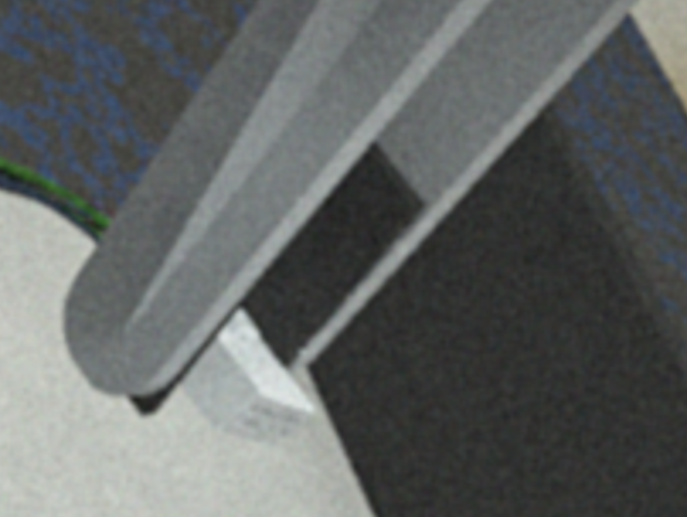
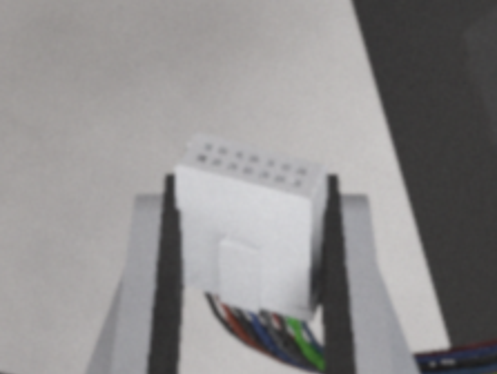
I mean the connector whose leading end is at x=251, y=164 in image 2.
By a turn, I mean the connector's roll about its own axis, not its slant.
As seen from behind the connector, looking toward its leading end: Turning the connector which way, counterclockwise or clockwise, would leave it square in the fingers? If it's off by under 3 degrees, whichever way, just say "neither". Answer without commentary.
Clockwise
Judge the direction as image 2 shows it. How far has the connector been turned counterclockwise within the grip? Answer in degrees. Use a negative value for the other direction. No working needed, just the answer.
-19.7
